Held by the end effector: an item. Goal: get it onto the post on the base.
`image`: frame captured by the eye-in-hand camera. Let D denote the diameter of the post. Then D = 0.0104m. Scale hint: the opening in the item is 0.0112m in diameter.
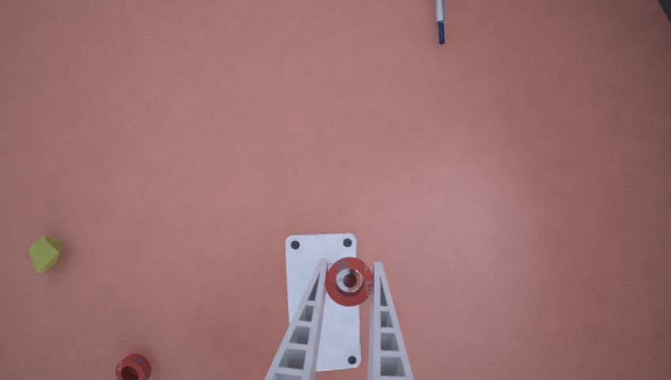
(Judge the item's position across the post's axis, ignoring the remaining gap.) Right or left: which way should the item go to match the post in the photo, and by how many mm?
Right, 1.3 mm
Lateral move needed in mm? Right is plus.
1.3 mm
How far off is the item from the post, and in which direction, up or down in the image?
1.4 mm up
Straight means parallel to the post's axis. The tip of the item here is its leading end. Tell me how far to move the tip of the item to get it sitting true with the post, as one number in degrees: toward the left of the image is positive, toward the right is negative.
13°
